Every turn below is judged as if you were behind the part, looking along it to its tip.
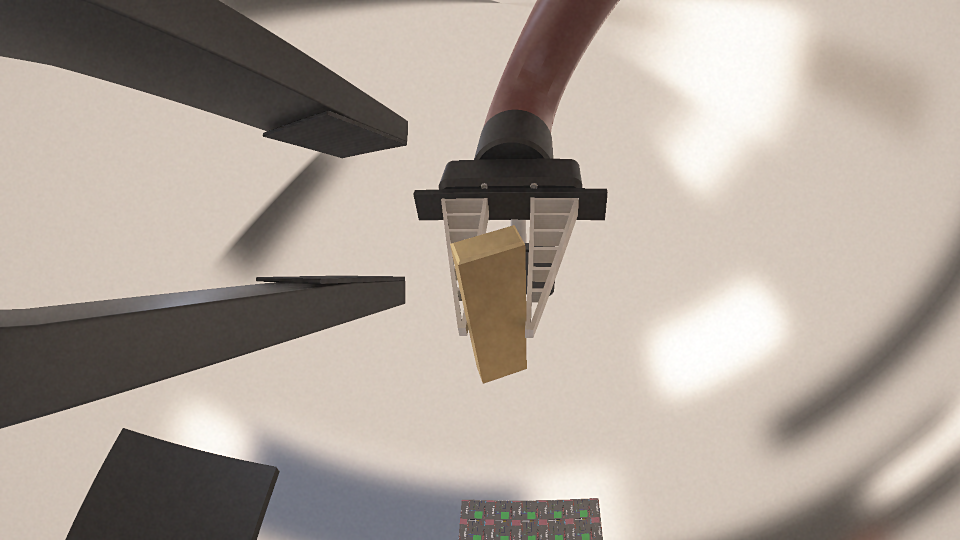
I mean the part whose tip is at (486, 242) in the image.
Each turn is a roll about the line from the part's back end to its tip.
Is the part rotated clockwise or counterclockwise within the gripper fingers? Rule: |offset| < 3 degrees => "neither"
Clockwise
